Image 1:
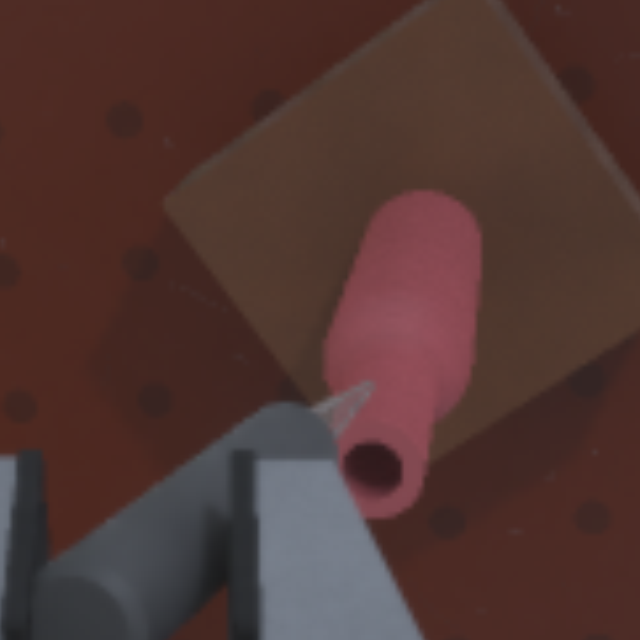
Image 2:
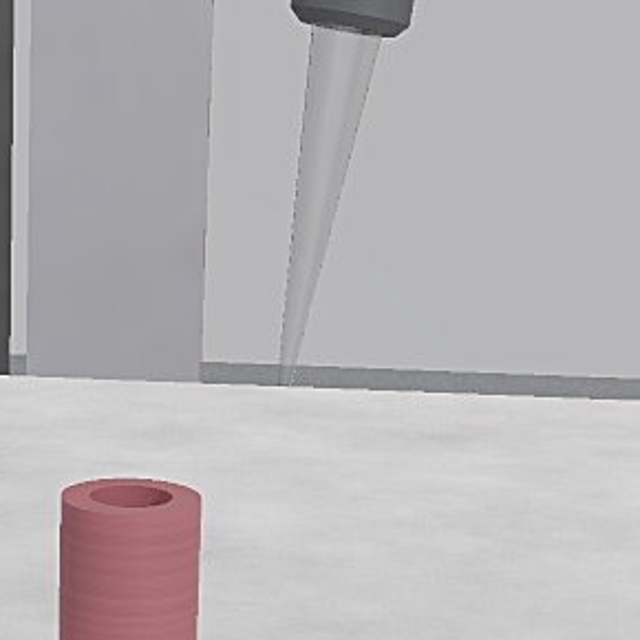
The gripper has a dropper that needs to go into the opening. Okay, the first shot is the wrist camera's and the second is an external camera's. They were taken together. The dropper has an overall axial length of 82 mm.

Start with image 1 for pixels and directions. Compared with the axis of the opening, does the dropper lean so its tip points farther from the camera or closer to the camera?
Farther
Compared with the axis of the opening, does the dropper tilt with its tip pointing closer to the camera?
No
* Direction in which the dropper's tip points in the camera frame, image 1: [0.35, -0.21, 0.91]
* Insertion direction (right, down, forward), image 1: [0.18, -0.29, 0.94]
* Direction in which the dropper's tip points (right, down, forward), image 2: [-0.17, 0.98, 0.14]
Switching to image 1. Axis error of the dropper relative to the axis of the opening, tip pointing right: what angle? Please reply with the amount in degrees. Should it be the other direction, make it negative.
+11
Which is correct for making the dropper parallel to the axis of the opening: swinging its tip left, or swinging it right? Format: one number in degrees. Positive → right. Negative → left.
-11
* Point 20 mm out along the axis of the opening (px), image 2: (137, 270)
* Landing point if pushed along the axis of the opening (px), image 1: (378, 355)
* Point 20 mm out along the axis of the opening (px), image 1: (358, 531)
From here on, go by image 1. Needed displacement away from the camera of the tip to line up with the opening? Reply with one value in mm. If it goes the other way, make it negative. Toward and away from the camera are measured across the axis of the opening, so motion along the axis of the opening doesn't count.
+14.1
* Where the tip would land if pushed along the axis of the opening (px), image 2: (277, 521)
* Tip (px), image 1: (370, 384)
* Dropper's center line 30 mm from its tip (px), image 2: (348, 25)
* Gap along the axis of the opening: 11.9 mm
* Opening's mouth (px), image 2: (131, 496)
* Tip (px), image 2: (283, 385)
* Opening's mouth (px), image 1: (372, 470)
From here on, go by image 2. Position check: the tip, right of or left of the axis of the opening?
Right
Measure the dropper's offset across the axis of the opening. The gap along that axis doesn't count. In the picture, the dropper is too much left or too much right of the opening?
Too much right
